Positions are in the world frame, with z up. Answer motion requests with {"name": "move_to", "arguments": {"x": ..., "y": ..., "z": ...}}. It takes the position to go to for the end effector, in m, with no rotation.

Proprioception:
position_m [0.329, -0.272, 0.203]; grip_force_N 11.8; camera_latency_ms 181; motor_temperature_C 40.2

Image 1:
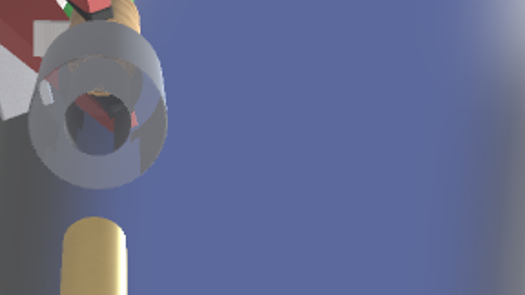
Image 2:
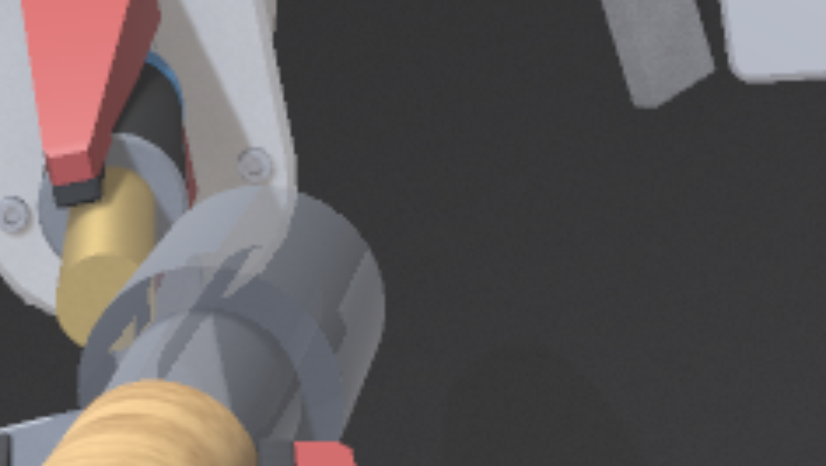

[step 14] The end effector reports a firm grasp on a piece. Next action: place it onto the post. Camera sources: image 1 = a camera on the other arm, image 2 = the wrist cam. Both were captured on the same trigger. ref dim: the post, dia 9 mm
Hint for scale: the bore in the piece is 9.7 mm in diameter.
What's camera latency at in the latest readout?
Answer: 181 ms
